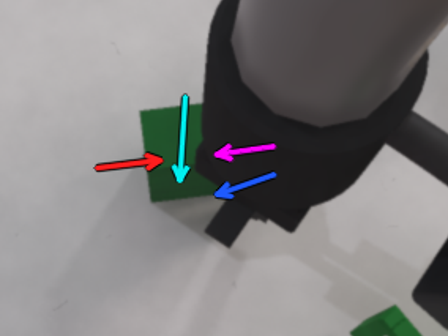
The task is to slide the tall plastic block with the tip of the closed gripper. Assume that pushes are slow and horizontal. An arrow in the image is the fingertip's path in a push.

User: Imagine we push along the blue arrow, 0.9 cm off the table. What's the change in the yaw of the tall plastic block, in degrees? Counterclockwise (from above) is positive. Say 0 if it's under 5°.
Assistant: -42
